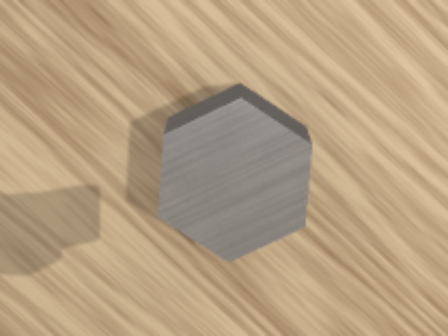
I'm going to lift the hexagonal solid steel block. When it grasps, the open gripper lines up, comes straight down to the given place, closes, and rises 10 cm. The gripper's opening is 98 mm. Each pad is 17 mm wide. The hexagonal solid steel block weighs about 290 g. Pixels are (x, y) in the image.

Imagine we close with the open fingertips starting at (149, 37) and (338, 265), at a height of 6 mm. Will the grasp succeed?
Yes.
